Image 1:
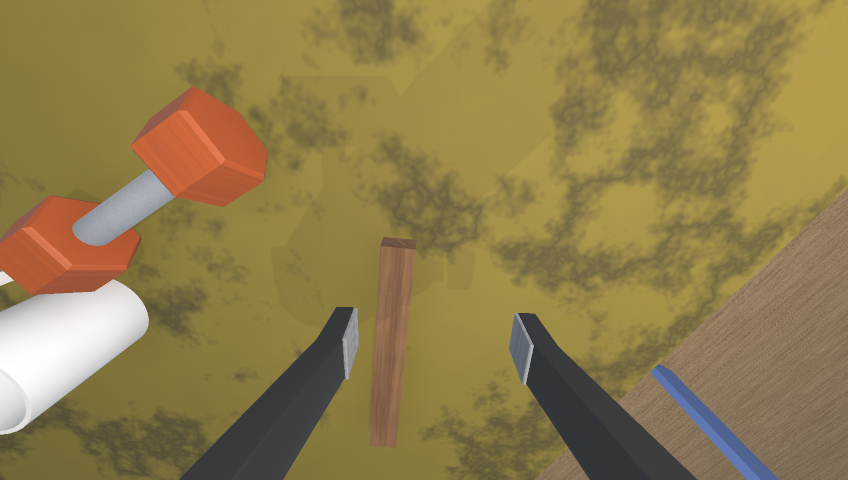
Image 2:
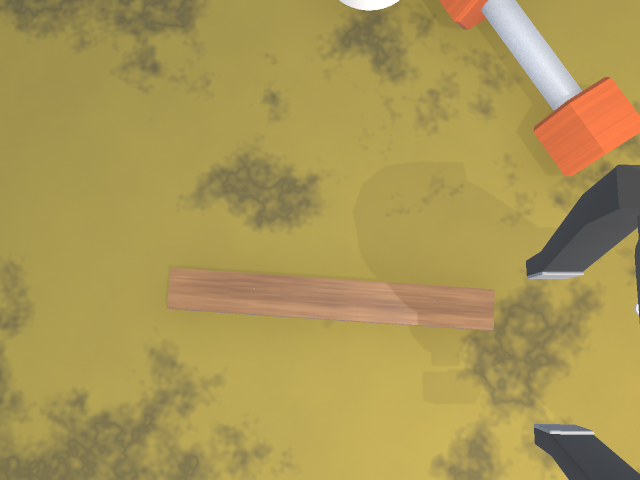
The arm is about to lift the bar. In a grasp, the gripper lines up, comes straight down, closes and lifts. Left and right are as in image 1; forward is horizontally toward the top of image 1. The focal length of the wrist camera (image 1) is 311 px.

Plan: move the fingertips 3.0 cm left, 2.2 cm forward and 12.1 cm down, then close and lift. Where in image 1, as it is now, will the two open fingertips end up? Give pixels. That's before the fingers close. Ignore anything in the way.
(349, 217) and (441, 220)

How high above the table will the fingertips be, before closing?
0.9 cm

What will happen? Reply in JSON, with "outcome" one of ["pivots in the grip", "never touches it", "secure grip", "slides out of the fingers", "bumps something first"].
{"outcome": "never touches it"}
